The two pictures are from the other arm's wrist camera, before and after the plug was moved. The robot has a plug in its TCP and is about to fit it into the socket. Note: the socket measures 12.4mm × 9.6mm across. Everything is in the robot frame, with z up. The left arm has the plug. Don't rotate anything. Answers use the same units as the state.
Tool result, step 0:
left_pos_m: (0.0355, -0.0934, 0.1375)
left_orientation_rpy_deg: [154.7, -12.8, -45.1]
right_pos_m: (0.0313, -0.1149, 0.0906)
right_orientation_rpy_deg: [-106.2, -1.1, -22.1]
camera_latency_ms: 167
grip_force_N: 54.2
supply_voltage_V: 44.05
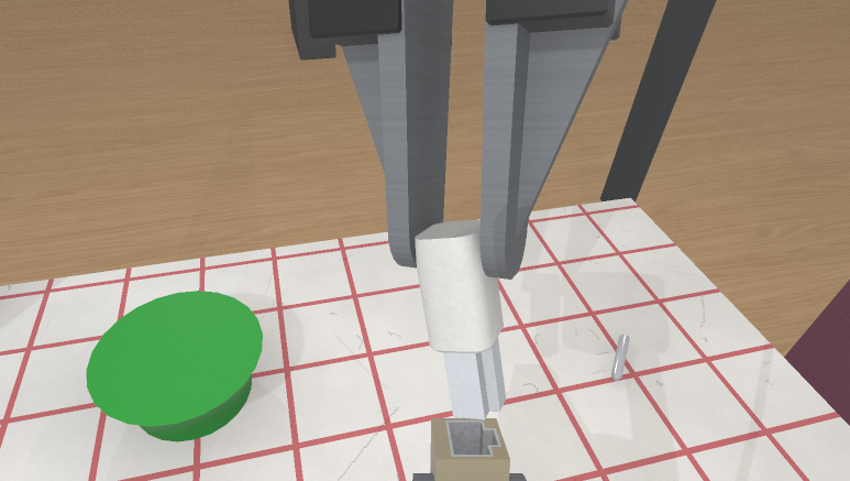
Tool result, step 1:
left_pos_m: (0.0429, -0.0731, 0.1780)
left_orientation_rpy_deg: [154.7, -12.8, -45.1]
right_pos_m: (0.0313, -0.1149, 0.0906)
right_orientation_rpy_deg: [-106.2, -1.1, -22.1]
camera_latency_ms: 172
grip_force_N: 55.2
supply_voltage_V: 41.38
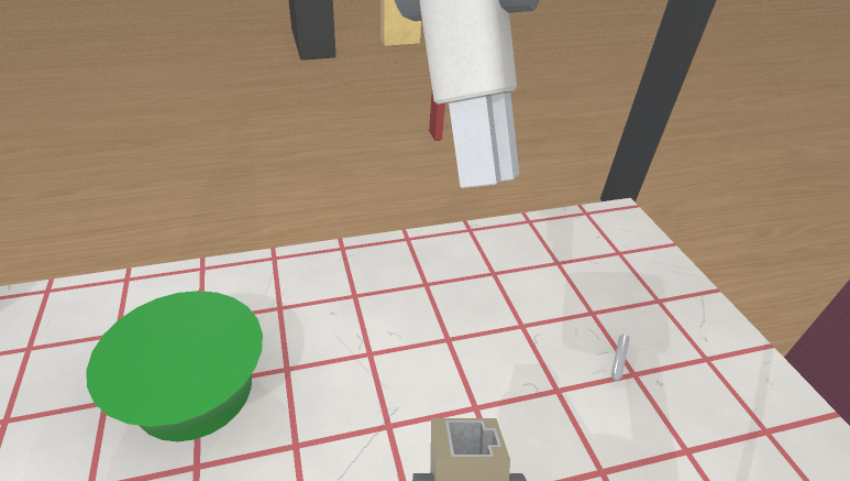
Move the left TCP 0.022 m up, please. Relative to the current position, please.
(0.0000, 0.0000, 0.0220)
